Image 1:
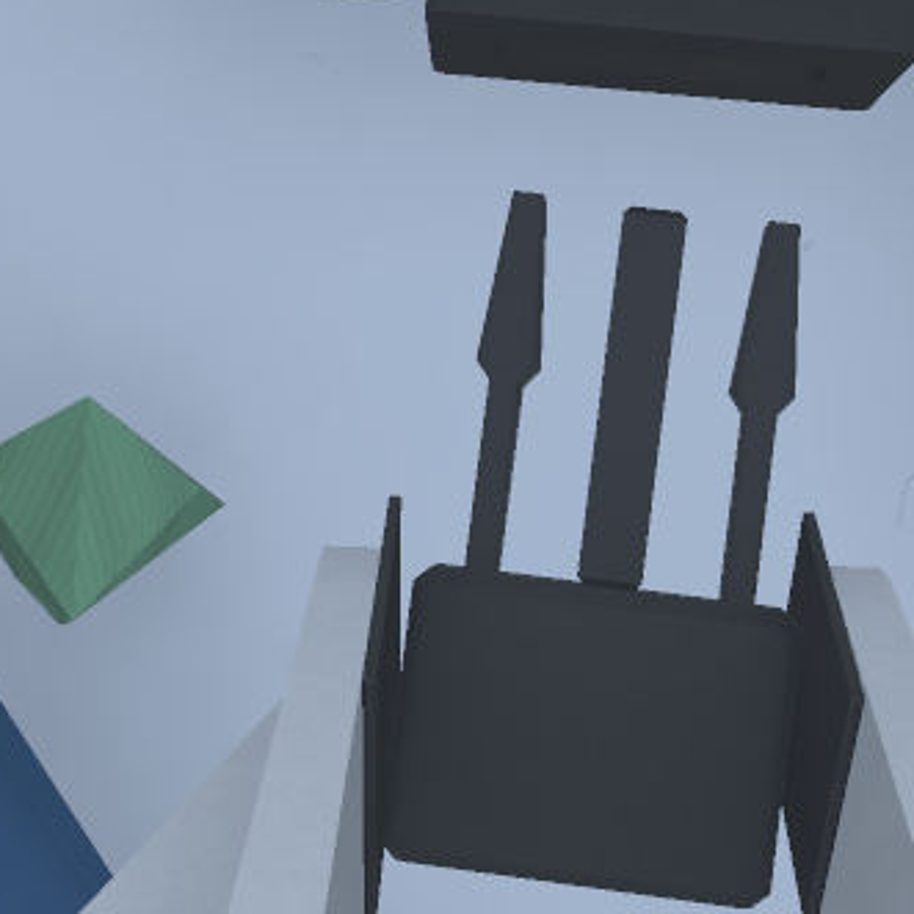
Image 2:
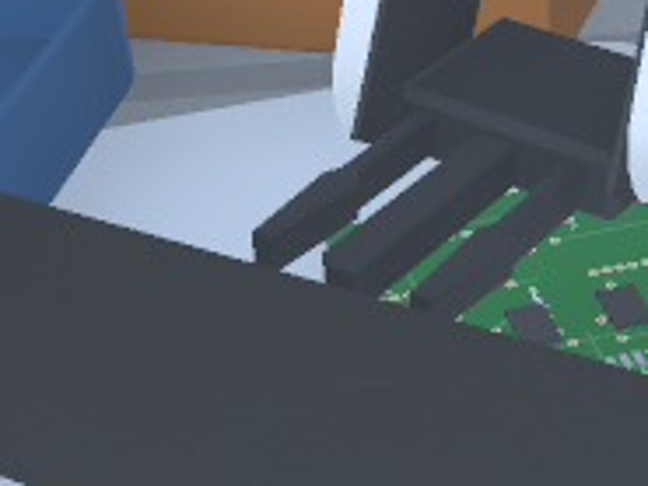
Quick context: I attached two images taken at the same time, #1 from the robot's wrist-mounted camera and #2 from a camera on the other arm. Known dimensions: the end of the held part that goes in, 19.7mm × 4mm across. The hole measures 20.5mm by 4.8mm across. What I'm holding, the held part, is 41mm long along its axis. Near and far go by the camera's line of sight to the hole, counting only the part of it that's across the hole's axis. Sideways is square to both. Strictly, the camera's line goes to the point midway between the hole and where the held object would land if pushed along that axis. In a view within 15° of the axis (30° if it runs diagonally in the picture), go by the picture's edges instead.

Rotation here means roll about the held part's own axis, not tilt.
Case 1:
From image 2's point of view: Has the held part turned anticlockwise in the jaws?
no
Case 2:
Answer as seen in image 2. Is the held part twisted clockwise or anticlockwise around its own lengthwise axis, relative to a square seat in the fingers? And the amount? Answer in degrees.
clockwise, 4.6 degrees
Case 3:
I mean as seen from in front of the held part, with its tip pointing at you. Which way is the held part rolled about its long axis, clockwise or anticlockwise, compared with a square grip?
clockwise
